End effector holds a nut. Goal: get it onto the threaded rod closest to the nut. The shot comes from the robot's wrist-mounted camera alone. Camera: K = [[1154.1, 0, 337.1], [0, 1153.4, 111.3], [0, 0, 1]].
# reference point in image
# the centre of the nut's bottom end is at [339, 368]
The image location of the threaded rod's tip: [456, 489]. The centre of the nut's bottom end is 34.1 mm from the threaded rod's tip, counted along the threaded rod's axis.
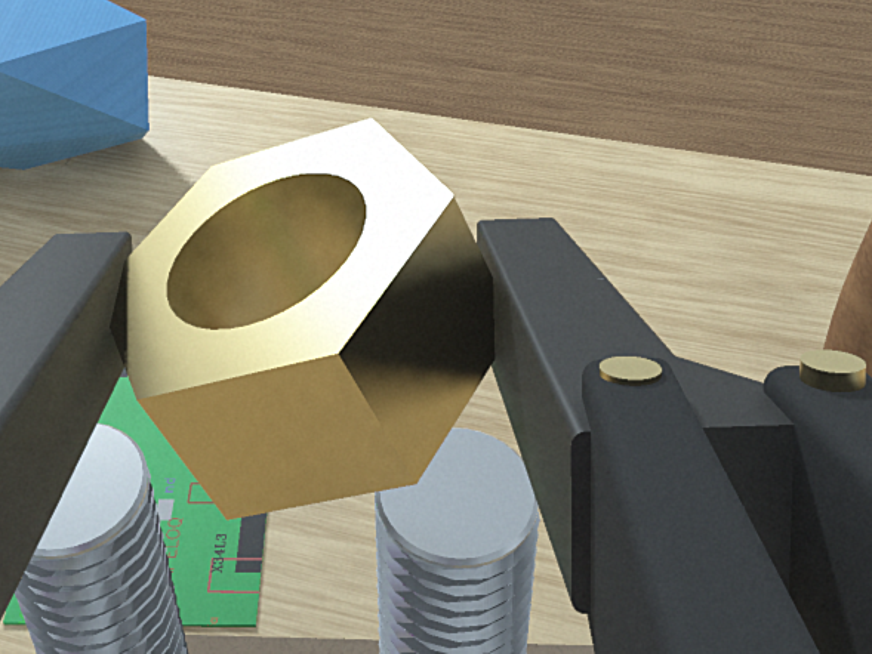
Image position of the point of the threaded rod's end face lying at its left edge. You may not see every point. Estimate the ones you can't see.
[379, 489]
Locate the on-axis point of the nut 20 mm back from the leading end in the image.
[266, 248]
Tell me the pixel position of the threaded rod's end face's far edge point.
[453, 428]
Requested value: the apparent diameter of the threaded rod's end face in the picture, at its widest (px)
155 px
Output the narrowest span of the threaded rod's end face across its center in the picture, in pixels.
129 px
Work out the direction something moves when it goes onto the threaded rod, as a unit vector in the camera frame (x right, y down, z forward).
[0.04, 0.81, 0.58]
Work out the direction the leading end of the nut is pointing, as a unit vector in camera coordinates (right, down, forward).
[0.40, 0.77, 0.49]
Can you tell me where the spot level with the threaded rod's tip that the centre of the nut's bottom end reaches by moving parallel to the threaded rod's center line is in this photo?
[349, 539]
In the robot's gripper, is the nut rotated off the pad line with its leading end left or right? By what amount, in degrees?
right, 22°
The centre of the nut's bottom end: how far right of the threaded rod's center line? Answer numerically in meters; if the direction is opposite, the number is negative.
-0.0149
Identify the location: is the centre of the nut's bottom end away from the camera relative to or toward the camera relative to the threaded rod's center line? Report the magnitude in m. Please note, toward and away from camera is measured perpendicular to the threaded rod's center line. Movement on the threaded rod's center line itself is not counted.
toward, 0.0080 m
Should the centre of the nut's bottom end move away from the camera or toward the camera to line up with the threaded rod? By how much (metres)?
away, 0.0080 m
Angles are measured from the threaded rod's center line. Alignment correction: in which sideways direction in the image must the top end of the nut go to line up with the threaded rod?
Right
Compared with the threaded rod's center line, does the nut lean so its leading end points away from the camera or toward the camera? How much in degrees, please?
toward, 2°
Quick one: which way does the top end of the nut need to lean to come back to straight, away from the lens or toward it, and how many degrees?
Toward the lens, 2°
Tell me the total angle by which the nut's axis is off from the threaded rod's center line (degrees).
22°
